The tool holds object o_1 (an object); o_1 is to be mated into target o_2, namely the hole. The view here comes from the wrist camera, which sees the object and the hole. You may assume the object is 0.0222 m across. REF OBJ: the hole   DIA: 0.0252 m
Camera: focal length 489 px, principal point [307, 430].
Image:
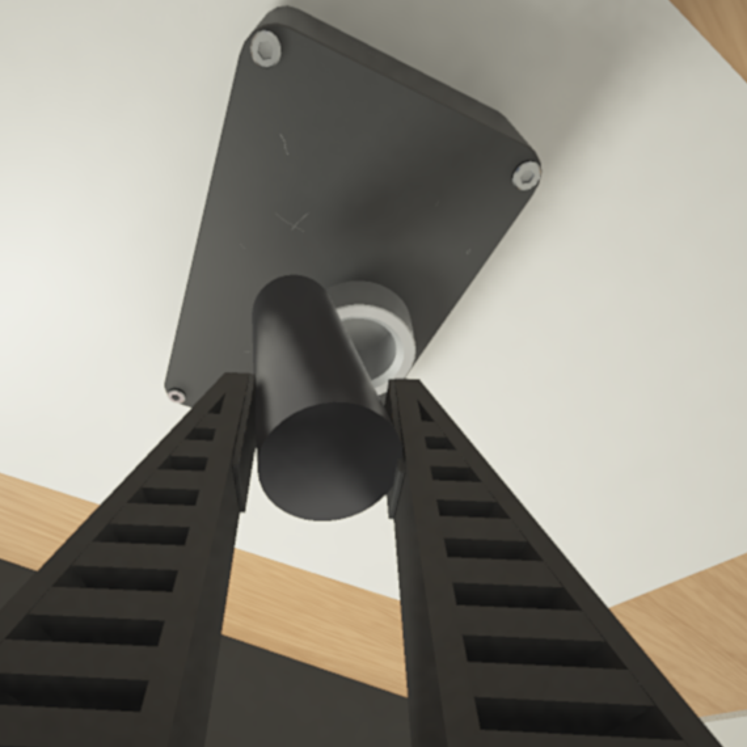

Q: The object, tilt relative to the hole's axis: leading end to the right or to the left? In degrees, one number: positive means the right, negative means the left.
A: -9
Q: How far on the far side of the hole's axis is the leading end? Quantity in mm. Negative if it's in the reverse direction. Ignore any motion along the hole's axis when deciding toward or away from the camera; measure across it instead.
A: -19.8
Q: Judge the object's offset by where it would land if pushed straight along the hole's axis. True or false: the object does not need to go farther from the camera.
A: False
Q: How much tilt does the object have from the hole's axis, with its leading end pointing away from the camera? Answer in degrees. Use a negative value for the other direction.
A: 14
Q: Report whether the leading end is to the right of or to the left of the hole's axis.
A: left
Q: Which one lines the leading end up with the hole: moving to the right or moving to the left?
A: right
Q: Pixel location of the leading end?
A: [293, 316]
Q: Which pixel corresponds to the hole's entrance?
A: [356, 356]
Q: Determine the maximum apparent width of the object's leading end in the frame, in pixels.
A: 82 px
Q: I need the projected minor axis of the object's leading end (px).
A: 79 px
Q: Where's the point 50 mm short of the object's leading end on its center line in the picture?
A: [315, 406]
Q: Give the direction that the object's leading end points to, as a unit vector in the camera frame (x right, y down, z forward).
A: [-0.11, -0.53, 0.84]
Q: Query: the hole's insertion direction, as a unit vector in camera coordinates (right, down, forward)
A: [0.04, -0.72, 0.69]
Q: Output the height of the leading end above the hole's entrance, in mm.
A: 8.9 mm
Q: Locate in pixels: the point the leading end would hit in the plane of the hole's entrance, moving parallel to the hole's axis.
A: [295, 298]
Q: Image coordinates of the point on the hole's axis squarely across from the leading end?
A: [356, 374]
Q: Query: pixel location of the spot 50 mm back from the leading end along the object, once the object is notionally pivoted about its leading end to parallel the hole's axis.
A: [276, 456]
